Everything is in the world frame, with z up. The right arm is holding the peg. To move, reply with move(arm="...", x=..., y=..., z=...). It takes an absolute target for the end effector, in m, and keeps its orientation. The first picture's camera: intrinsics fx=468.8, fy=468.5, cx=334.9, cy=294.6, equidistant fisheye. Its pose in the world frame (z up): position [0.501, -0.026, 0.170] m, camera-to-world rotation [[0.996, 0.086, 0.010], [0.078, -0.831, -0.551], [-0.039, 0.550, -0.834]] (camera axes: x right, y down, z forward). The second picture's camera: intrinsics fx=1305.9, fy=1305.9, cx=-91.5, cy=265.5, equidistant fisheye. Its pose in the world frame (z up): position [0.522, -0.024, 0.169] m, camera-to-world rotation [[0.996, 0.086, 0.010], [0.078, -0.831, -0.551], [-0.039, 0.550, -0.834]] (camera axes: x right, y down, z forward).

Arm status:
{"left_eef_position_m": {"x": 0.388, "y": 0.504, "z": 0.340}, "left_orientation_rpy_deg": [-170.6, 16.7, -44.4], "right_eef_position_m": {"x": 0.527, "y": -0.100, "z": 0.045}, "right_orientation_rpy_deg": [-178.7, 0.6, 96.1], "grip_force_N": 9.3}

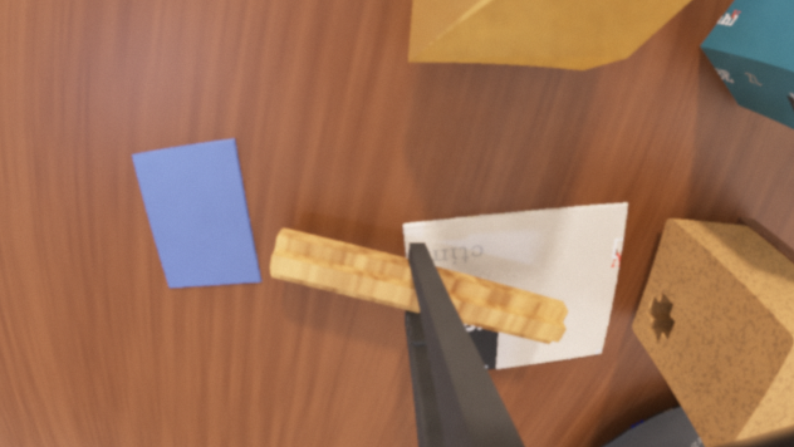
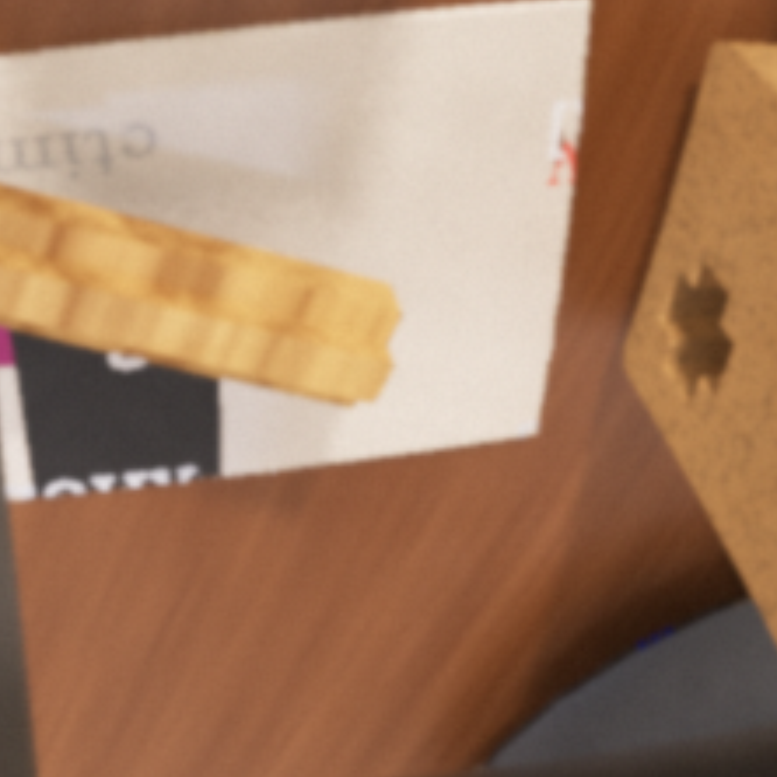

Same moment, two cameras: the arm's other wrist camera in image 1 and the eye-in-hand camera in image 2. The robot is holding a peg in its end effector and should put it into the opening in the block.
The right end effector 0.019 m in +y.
move(arm="right", x=0.527, y=-0.081, z=0.045)

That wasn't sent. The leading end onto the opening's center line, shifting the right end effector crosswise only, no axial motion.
move(arm="right", x=0.527, y=-0.099, z=0.045)
